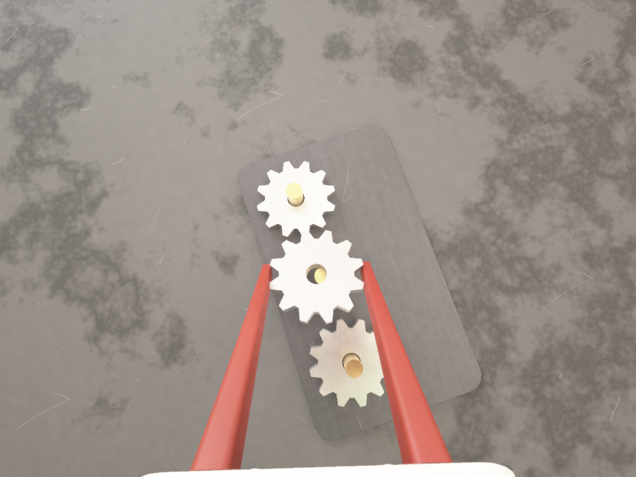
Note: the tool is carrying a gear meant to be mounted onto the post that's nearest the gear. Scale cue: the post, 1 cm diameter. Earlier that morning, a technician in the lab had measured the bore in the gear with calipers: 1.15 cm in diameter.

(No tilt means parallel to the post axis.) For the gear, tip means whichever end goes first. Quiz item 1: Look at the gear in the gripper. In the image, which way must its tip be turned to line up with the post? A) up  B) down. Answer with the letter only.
A
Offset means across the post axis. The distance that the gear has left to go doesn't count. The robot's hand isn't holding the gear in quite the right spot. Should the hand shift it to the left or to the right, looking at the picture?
It should shift it to the right.
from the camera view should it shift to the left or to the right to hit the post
to the right
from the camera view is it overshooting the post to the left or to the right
to the left
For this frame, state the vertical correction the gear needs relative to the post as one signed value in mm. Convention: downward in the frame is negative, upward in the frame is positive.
+1.3 mm
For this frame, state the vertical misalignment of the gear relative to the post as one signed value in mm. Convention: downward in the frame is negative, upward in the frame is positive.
-1.3 mm
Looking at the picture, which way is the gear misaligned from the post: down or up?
Down
